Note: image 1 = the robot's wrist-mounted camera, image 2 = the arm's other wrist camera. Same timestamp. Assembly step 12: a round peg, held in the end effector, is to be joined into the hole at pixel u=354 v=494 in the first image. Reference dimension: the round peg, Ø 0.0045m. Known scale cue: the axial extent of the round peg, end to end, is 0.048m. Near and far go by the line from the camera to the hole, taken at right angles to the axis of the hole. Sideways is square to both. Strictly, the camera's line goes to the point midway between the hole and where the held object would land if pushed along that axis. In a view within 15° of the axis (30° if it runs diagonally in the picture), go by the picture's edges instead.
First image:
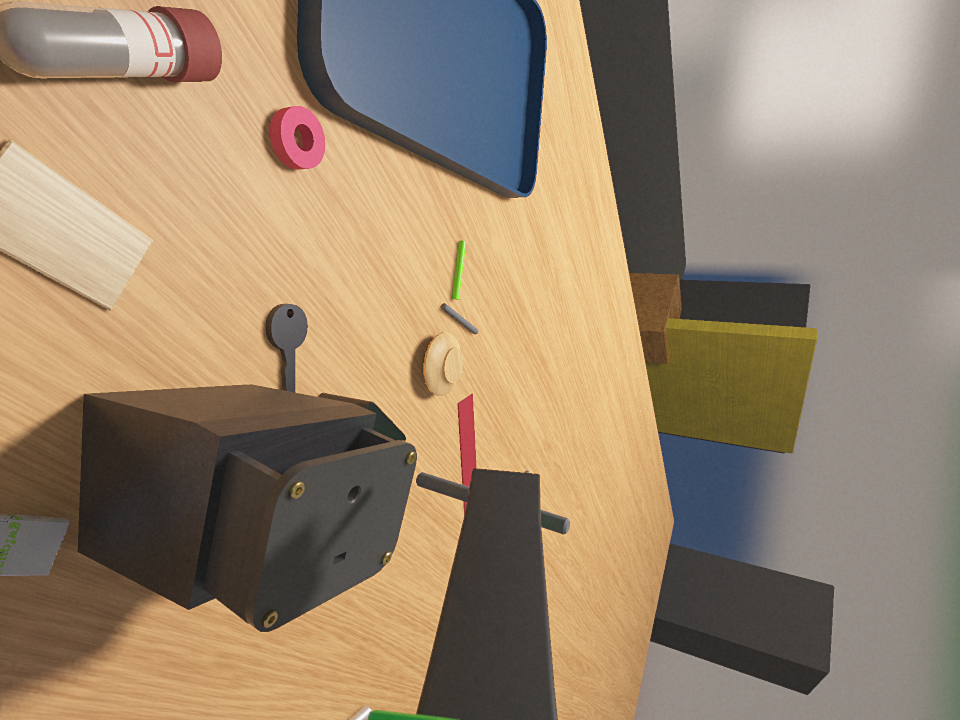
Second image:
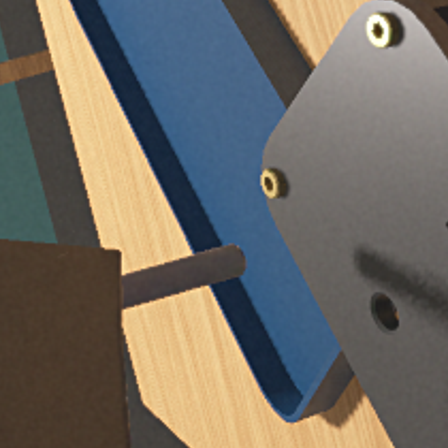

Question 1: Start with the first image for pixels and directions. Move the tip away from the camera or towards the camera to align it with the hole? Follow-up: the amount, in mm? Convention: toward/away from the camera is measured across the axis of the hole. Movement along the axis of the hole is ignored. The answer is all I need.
Towards, 9.9 mm
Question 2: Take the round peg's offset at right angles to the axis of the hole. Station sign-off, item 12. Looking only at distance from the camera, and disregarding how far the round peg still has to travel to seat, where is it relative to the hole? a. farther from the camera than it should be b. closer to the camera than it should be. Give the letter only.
a
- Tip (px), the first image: (418, 478)
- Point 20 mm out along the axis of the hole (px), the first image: (407, 522)
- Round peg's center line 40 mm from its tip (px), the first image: (539, 517)
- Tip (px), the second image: (240, 258)
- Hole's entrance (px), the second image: (384, 313)
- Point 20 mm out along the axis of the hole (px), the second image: (253, 351)
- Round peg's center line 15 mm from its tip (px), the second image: (141, 286)
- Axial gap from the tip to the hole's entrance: 11.6 mm
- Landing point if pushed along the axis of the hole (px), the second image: (311, 240)
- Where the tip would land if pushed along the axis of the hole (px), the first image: (389, 464)
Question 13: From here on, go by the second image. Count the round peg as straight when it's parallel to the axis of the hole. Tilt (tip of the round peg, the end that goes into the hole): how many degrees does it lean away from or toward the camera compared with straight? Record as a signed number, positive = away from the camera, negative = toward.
-6.7°
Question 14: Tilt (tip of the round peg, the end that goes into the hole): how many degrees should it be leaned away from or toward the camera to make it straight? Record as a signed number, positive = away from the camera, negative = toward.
6.7°
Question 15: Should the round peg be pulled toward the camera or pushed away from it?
pulled
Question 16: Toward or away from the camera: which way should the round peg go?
Toward the camera
